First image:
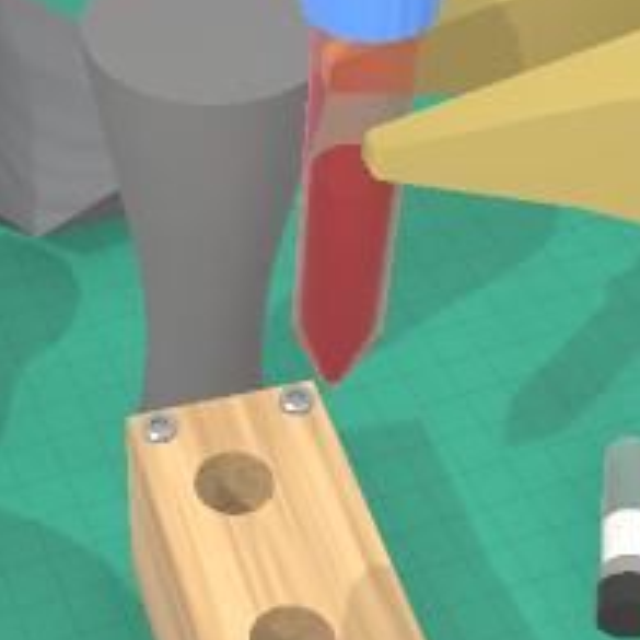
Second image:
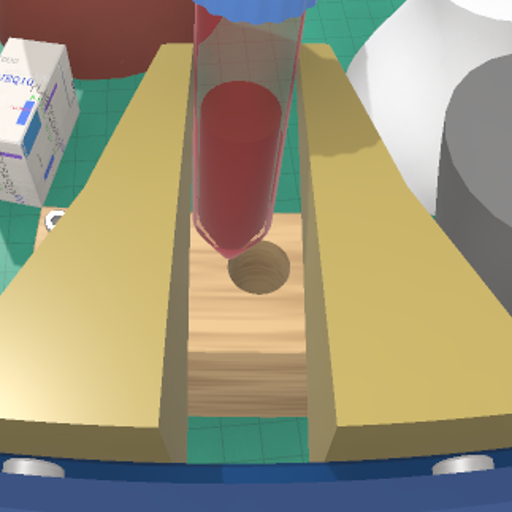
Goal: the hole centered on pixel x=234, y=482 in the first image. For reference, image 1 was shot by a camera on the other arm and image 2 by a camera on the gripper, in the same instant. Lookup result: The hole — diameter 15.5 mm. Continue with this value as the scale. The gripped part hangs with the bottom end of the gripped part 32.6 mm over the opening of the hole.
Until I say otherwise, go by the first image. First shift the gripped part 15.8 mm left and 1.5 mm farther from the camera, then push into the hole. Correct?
Not yet. Swing the gripped part's top 2.2° closer to the camera, pivoting on its lower end. Then make that move, and guide it straight in.
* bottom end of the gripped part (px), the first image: (331, 379)
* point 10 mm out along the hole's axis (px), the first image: (236, 449)
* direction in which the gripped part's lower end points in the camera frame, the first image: [0.02, 0.61, 0.79]
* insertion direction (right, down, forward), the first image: [0.01, 0.58, 0.82]
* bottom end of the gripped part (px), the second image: (229, 250)
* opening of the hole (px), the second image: (259, 266)
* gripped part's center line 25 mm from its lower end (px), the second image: (235, 179)
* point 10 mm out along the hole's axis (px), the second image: (260, 246)
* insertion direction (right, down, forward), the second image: [-0.04, 0.67, 0.74]
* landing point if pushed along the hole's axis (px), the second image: (229, 318)
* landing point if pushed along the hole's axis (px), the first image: (316, 496)

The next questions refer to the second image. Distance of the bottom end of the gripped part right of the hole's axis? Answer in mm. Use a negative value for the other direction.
-6.7

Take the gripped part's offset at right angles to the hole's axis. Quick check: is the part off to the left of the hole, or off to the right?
It's off to the left.
